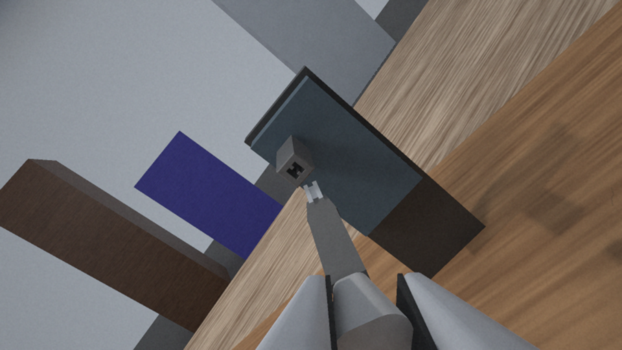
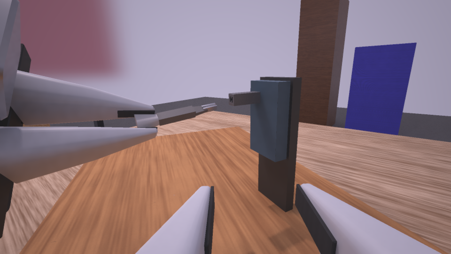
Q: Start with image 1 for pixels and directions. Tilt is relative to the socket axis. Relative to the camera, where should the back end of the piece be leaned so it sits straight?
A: Toward the camera

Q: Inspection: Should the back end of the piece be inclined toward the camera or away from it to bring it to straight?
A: The back end should be inclined 4° toward the camera.

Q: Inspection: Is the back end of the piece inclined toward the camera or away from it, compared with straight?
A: The back end is inclined 4° away from the camera.

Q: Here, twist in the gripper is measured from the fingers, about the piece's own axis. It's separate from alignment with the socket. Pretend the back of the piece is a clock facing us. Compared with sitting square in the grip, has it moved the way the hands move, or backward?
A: It has moved backward, 21°.

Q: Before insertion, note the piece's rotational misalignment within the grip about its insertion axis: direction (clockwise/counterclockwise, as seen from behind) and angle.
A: Counterclockwise, 21°

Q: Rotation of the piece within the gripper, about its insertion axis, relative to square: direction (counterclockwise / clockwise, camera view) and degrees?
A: counterclockwise, 21°

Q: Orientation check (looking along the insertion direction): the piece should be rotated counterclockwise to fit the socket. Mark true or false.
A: True

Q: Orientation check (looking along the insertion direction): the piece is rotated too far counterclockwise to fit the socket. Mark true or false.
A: False

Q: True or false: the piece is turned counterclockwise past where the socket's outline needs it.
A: False

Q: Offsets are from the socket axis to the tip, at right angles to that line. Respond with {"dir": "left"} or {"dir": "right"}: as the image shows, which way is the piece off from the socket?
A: {"dir": "right"}

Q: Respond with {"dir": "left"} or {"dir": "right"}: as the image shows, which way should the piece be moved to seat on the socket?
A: {"dir": "left"}

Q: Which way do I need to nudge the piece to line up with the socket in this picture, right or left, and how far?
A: Left, 4 mm

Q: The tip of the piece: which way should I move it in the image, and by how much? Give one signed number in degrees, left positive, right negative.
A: -4°

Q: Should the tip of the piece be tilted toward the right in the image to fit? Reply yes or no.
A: yes

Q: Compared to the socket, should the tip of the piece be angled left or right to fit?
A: Right.

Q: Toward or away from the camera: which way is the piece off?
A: Away from the camera

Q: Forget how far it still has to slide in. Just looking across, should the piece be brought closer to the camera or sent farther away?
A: closer

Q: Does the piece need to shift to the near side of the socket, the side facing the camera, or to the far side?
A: near
